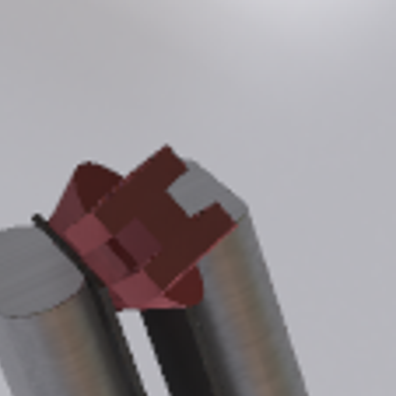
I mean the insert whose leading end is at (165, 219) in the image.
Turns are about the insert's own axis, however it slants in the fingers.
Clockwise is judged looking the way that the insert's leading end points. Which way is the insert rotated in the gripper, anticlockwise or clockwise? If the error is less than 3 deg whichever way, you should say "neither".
clockwise
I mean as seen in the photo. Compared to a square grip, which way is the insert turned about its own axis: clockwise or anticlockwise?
anticlockwise
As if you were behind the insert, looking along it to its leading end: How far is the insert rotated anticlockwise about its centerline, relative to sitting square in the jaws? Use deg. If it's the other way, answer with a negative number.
-18
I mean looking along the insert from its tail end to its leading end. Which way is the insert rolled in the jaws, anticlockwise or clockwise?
clockwise
